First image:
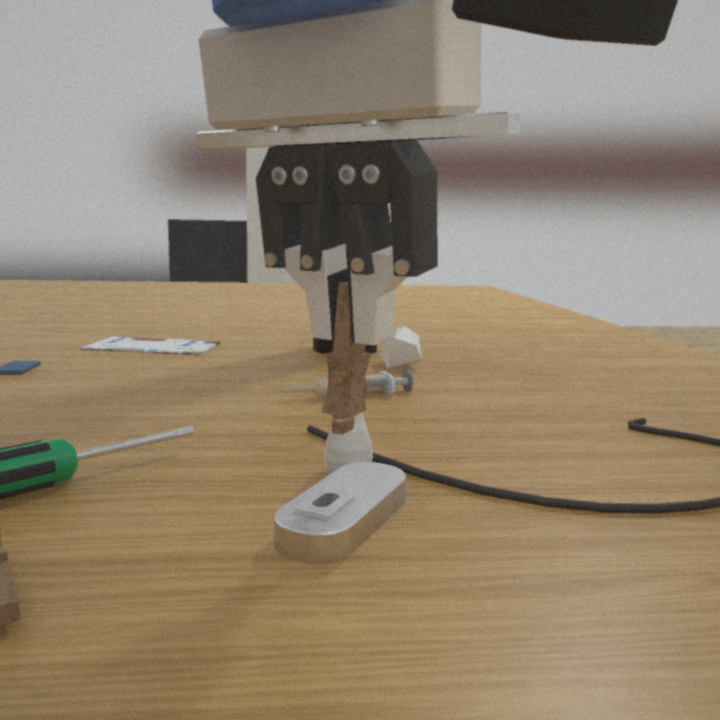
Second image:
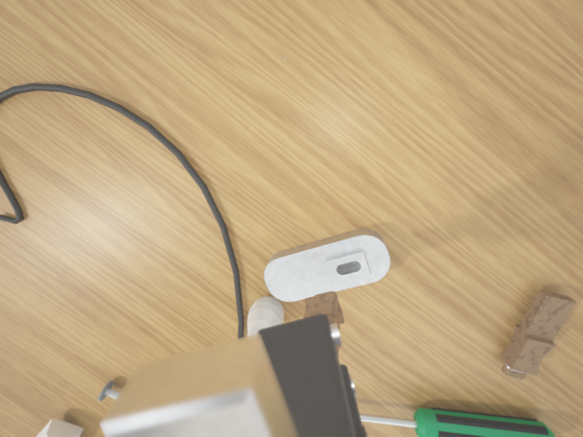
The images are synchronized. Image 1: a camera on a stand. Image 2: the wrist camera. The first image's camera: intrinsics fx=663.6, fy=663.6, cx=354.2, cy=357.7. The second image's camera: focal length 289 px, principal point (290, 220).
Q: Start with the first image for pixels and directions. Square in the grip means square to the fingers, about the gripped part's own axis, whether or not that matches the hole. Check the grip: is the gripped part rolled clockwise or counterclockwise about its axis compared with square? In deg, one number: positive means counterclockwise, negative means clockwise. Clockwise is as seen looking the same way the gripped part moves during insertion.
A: 5
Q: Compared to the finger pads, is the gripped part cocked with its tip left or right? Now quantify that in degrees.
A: 3° left
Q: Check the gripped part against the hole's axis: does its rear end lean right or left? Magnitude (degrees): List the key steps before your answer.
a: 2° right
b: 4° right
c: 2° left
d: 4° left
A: Tip at (342, 430)
30 mm back along its center line: (349, 346)
If it were straight, that would be at (344, 345)
The difference has a component of 5.6 px right
At about 2.94 px/mm, that's 5.6 / 2.94 = 1.9 mm
Its rear end leans asin(1.9 / 30) = 4° that way, so its tip points left
Answer: b
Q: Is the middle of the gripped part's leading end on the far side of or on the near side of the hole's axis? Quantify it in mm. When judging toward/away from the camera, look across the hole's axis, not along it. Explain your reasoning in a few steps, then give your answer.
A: The first image: tip at (342, 430), hole at (325, 499)
The second image: tip at (325, 297), hole at (348, 268)
Let g be the gap along the axis, d the offset away from the first image's camera, and s the offset to the right in the first image
s ≈ 5.3 mm
In the first image it looks 23.7 mm out along the axis: 0.92 g + 0.4 d - 0.01 s = 23.7
In the second image it looks -11.3 mm across the axis (right is positive): -0.76 d - 0.65 s = -11.3
Solving: g = 21.3 mm, d = 10.3 mm
Answer: 10.3 mm to the far side
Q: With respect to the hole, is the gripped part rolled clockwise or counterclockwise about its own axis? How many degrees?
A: 1° counterclockwise
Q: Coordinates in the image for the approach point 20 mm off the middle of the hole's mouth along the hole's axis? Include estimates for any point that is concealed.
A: (326, 443)
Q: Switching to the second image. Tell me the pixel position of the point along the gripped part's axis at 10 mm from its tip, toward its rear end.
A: (323, 310)
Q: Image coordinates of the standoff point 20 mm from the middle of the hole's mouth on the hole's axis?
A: (350, 289)
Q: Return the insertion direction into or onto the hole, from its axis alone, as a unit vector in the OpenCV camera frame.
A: [0.15, -0.31, 0.94]
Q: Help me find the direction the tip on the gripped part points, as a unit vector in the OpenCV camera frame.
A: [0.20, -0.27, 0.94]
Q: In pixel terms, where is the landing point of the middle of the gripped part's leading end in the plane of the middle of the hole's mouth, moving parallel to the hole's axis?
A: (326, 274)
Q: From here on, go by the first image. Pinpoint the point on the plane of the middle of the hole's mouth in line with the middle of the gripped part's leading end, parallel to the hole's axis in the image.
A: (341, 488)
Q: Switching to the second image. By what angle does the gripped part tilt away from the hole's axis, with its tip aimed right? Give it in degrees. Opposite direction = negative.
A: 3
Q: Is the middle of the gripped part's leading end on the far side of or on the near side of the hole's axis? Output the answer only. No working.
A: far side
